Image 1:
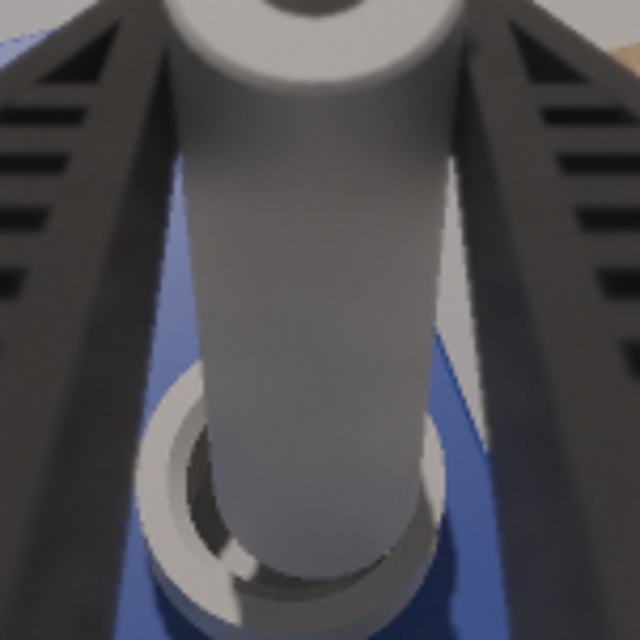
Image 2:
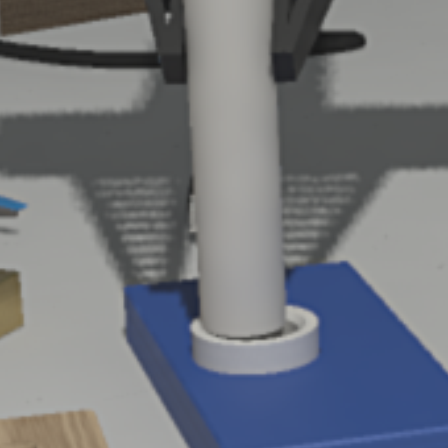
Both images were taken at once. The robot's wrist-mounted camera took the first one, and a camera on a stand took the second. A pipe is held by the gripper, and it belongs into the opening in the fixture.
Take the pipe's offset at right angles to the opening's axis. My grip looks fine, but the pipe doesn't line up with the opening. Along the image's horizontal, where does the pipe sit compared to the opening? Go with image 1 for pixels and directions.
To the right of it.
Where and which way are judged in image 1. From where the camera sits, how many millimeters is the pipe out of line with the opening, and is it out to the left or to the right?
2.4 mm, to the right
